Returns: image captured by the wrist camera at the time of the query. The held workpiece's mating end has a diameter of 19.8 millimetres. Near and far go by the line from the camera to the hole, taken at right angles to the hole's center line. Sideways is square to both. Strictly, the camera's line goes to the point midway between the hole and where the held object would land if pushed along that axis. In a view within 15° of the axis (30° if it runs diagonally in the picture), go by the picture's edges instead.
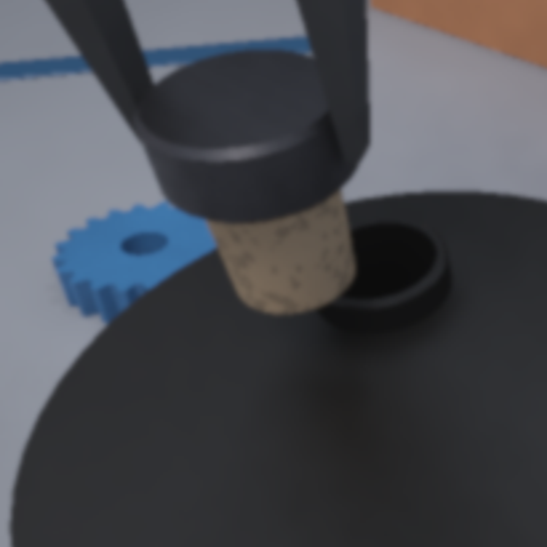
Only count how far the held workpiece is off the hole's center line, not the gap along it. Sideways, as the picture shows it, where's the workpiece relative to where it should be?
Too far left
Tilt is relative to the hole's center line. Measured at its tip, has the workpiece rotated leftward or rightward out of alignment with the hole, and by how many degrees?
Leftward, 2°
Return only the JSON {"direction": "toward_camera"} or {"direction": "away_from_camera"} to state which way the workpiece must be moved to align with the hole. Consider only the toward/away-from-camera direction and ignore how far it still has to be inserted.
{"direction": "away_from_camera"}
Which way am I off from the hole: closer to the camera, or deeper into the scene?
Closer to the camera.
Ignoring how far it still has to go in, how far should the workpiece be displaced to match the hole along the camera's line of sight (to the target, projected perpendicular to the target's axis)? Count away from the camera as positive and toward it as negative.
+7.9 mm
